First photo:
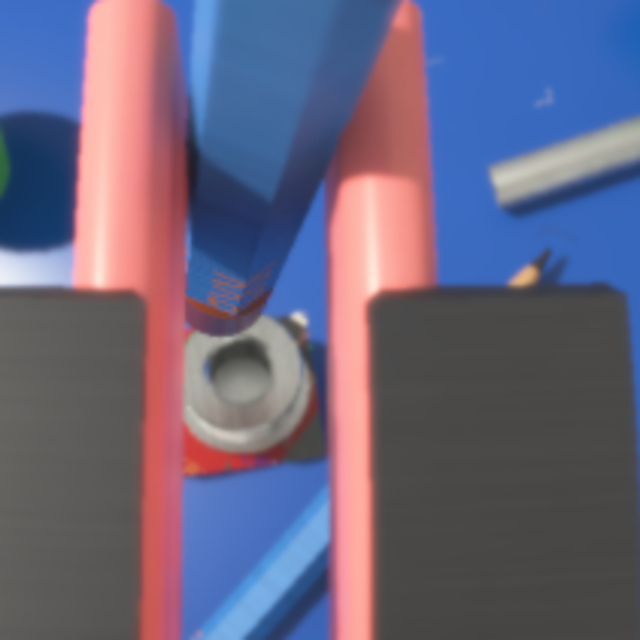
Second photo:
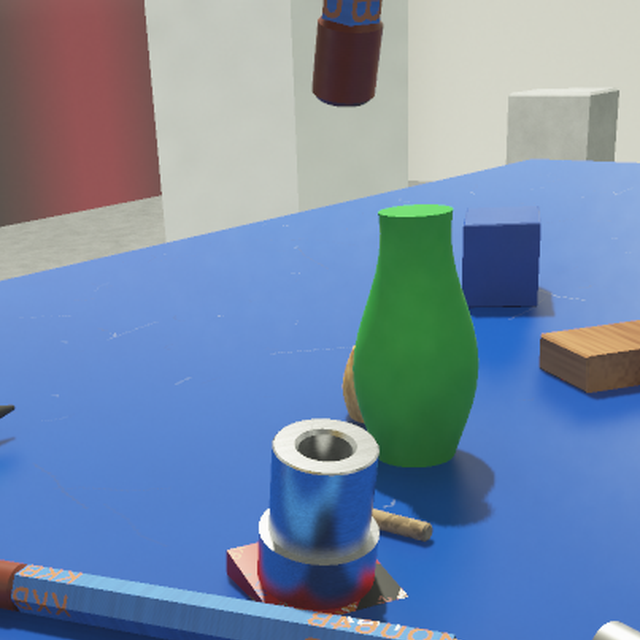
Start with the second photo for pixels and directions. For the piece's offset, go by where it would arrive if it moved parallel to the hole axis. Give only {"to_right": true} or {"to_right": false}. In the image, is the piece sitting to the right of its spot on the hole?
{"to_right": false}
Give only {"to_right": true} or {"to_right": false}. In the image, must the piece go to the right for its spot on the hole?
{"to_right": true}
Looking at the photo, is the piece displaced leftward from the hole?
Yes
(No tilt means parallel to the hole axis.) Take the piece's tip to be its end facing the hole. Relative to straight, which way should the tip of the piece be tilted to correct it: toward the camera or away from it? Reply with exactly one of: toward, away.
toward
